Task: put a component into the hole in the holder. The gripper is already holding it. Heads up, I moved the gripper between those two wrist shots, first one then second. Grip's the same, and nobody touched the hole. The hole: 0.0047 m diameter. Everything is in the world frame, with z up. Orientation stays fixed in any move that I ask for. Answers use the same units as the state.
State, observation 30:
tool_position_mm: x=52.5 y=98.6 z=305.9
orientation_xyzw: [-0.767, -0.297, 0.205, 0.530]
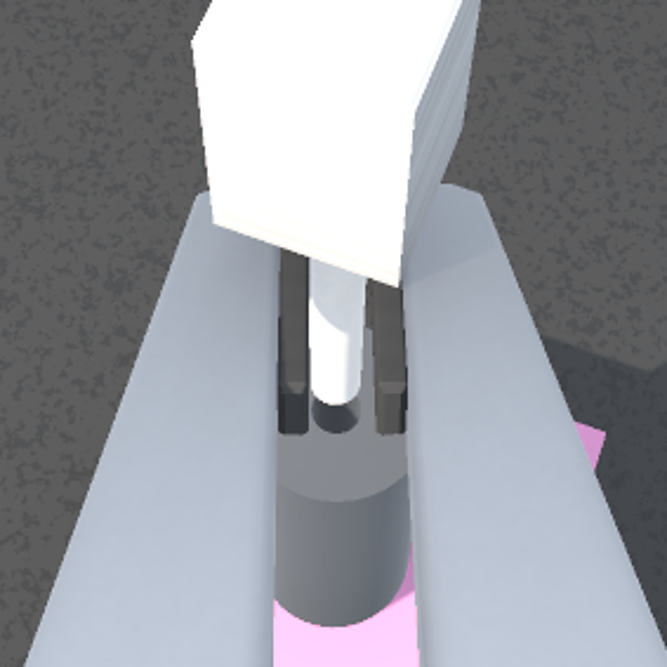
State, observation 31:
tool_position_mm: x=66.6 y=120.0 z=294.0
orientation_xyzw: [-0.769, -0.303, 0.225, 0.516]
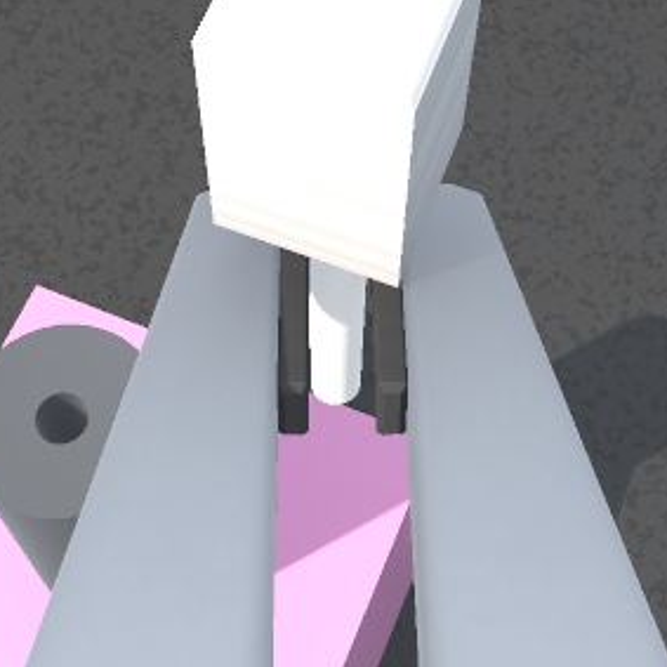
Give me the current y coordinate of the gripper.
120.0
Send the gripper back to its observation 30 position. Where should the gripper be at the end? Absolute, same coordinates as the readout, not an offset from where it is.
x=52.5 y=98.6 z=305.9
